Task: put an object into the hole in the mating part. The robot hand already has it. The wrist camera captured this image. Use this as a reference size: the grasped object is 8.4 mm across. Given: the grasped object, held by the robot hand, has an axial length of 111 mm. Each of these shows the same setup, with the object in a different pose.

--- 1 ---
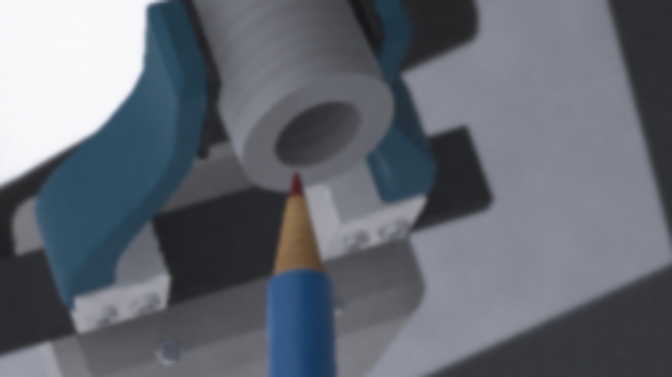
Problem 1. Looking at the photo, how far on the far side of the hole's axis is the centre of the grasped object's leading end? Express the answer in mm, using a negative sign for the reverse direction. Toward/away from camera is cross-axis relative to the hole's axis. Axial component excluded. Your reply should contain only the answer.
-1.9

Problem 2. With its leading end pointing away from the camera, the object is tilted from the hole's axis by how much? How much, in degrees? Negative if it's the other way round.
6

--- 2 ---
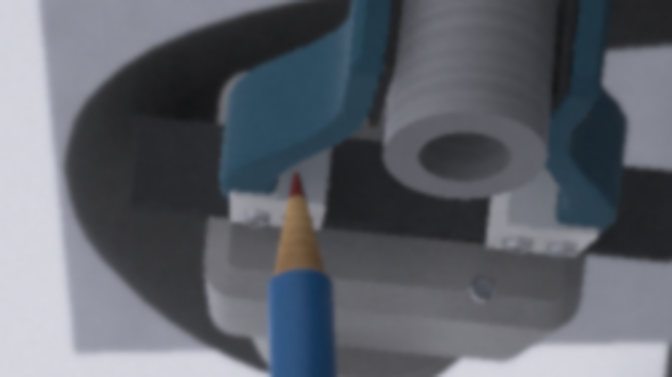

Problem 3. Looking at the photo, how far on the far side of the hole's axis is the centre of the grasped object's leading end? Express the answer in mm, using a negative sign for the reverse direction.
-4.3

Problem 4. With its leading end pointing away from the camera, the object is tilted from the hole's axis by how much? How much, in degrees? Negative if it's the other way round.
8

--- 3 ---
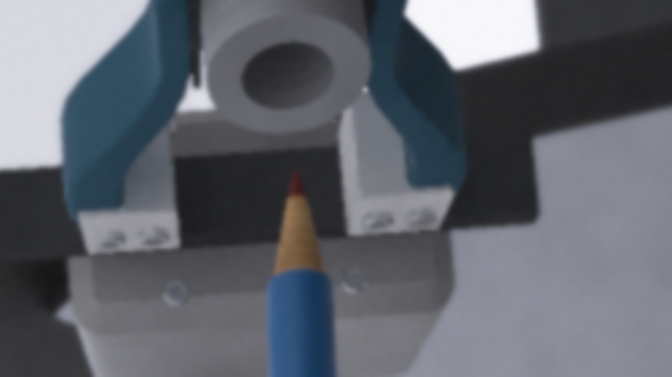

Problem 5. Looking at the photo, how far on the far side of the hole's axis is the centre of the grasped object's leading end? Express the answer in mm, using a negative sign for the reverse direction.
4.6

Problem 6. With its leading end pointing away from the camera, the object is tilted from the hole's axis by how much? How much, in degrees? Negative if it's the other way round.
0

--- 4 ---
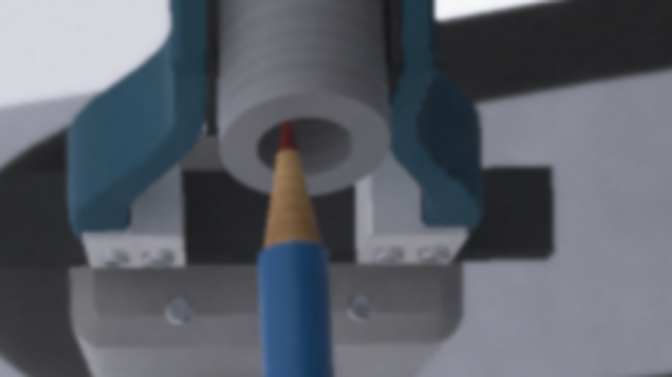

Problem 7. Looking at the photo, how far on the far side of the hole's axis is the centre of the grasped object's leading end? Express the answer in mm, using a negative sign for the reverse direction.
-6.6

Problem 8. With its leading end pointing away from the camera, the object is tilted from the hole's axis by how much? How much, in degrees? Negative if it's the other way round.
-7

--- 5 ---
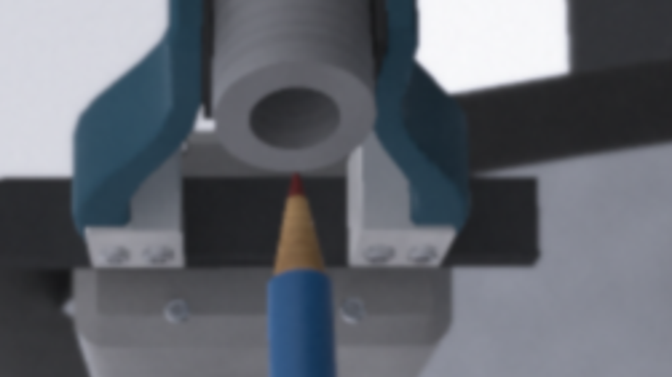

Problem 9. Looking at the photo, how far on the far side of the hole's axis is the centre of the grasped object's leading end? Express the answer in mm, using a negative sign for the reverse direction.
0.0

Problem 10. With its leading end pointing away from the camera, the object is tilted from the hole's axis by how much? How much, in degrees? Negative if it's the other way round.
0

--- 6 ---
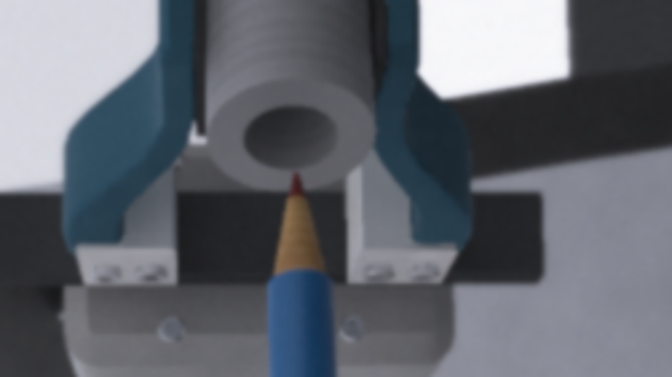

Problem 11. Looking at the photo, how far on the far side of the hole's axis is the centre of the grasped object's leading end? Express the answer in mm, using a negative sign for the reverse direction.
5.1

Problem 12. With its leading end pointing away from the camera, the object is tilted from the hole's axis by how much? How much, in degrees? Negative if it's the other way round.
0

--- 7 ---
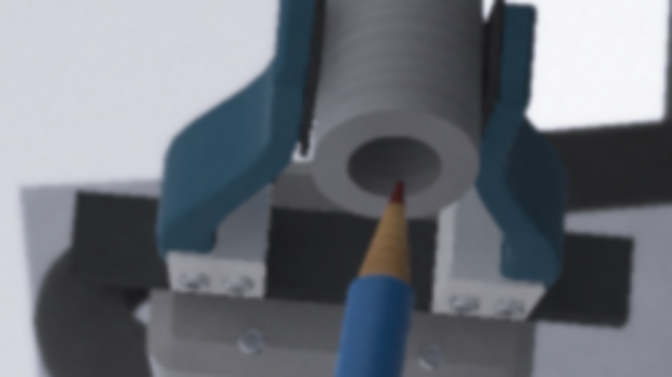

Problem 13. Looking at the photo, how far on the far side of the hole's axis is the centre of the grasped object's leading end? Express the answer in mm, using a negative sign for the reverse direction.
2.6

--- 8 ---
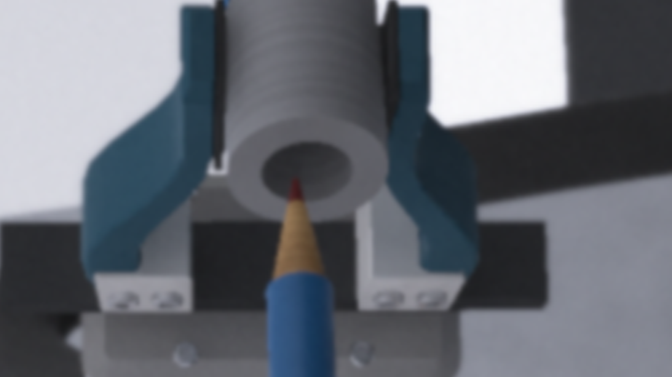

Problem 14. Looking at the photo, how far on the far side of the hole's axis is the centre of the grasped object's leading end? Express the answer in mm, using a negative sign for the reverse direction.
-1.0

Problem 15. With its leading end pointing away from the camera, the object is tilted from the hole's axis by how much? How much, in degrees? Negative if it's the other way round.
0
